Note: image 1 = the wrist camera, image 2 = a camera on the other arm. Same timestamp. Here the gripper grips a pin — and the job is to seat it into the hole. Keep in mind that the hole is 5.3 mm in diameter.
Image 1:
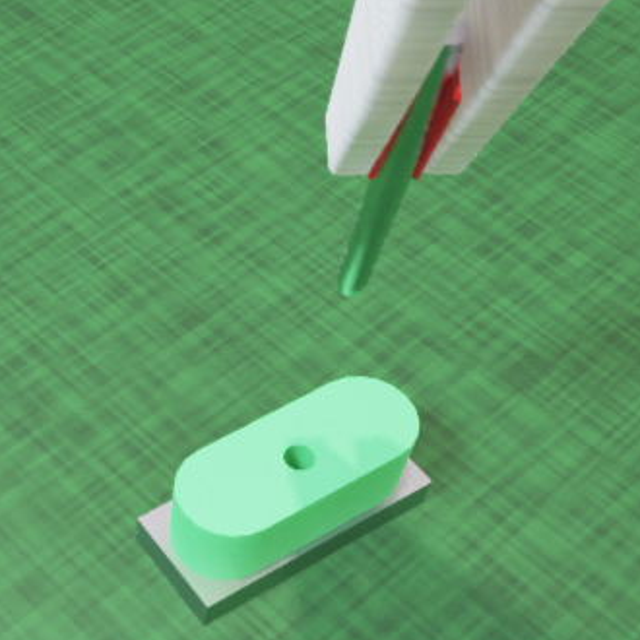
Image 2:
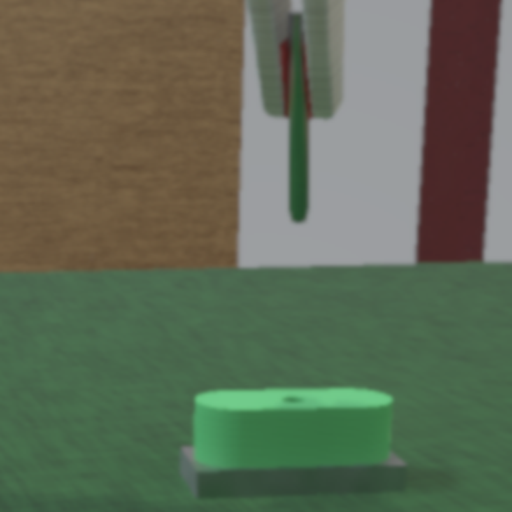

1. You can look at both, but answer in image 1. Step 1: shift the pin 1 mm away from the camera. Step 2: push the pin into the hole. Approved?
No. Tilt the pin's tail end 3° left and 9° away from the camera, pivoting on its tip. Then make that move, and push it straight in.
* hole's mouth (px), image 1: (299,457)
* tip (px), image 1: (349,286)
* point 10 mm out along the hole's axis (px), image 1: (309,418)
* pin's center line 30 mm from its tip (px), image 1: (410,126)
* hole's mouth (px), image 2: (293,399)
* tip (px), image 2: (298,221)
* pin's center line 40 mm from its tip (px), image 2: (298,30)
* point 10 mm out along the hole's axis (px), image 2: (295,355)
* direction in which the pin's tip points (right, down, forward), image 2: [0.01, 0.92, 0.40]
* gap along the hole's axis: 40 mm
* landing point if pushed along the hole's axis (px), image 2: (291,400)
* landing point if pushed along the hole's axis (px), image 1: (300,464)
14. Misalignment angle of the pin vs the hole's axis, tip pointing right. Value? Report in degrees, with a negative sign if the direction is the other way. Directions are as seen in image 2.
2
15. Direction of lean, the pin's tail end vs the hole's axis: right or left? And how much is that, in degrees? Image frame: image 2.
left, 2°
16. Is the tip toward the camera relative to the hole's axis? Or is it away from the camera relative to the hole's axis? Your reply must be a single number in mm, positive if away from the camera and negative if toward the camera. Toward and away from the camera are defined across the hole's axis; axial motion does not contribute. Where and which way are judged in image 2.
-1
